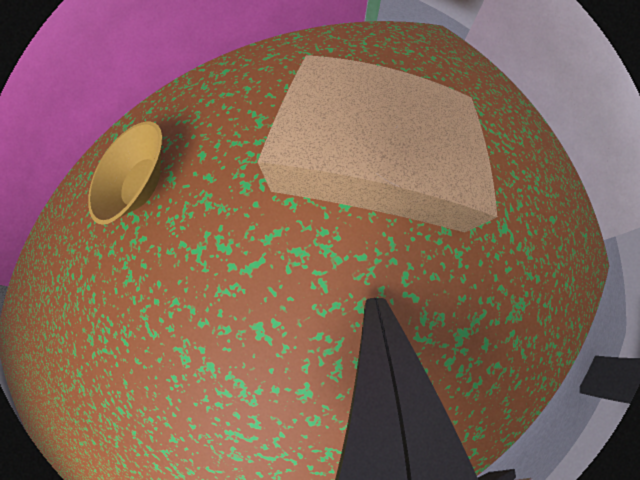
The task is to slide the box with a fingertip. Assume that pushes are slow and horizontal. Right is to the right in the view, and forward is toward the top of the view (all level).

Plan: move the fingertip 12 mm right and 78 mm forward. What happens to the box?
It slides along with almost no turn.
